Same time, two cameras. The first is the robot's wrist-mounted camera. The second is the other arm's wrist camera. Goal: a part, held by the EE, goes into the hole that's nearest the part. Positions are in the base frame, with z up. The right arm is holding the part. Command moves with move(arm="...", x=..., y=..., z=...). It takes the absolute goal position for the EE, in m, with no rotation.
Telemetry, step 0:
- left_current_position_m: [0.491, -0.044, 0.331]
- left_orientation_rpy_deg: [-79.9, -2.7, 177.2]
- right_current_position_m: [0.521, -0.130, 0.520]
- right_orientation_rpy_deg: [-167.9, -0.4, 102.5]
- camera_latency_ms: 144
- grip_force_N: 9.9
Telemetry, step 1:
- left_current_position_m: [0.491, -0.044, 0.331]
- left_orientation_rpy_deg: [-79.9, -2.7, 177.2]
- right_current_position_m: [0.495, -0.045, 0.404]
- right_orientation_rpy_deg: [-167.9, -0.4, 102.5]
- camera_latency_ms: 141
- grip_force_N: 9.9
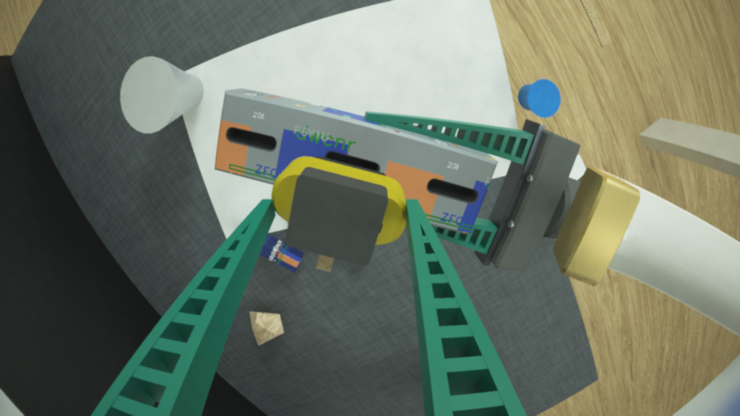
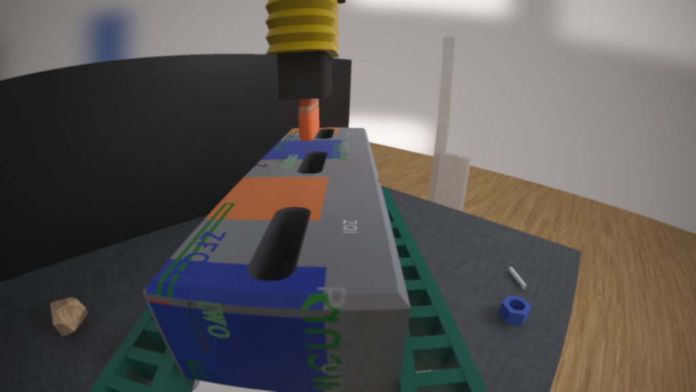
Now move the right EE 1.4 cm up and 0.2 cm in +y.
move(arm="right", x=0.495, y=-0.043, z=0.418)
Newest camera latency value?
141 ms
